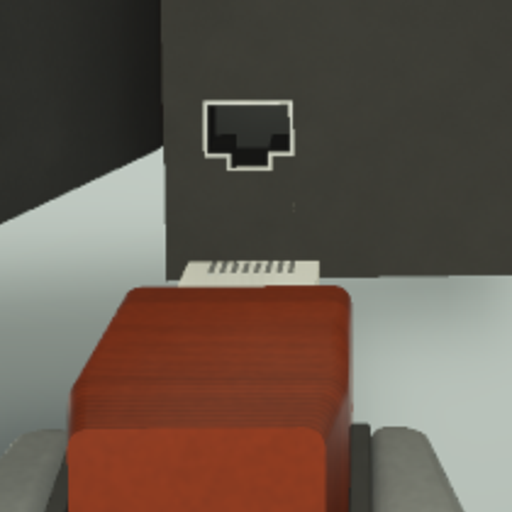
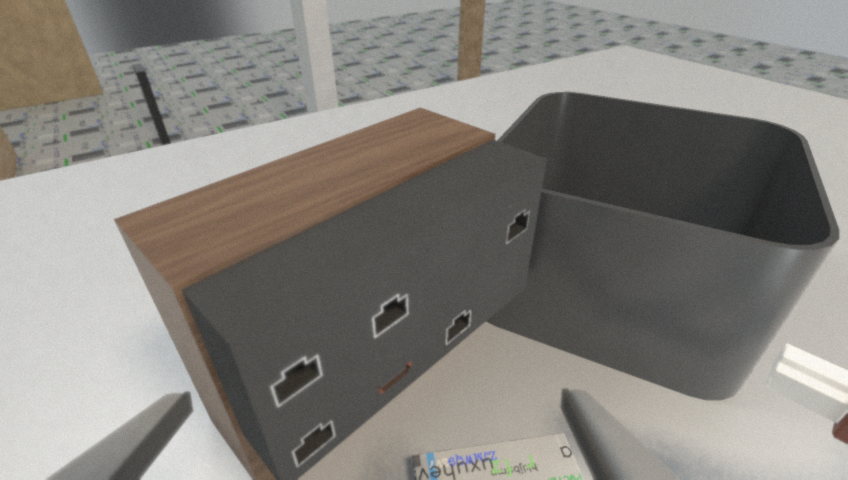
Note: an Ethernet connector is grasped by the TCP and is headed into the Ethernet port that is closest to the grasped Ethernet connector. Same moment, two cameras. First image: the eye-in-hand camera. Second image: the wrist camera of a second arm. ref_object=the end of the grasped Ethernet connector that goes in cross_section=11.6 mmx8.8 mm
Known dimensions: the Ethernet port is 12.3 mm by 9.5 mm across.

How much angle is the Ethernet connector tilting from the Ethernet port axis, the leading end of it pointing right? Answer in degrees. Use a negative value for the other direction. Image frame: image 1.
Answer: 2
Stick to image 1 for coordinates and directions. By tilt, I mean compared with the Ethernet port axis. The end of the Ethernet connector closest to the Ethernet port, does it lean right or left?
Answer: It leans right.
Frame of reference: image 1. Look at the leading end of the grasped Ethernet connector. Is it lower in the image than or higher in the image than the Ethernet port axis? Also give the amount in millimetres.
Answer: higher, 0.1 mm
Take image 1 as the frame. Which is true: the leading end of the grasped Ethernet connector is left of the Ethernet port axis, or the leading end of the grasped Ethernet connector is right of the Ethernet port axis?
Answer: right
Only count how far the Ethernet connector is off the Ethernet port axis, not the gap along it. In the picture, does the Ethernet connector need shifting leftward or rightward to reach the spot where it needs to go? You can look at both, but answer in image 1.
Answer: It needs shifting leftward.
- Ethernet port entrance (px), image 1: (248, 128)
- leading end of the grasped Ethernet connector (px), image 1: (254, 296)
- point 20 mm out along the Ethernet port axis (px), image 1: (240, 155)
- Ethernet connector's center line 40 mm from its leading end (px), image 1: (200, 497)
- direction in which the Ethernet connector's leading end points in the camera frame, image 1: [0.00, -0.07, 1.00]
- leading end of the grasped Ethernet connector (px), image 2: (775, 364)
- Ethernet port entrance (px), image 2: (518, 227)
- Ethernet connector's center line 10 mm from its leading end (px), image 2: (822, 387)
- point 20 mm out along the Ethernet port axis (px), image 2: (566, 250)
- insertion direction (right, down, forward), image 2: [-0.71, -0.41, 0.57]
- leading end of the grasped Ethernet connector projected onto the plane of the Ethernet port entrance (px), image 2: (509, 233)
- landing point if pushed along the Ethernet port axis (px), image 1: (283, 128)
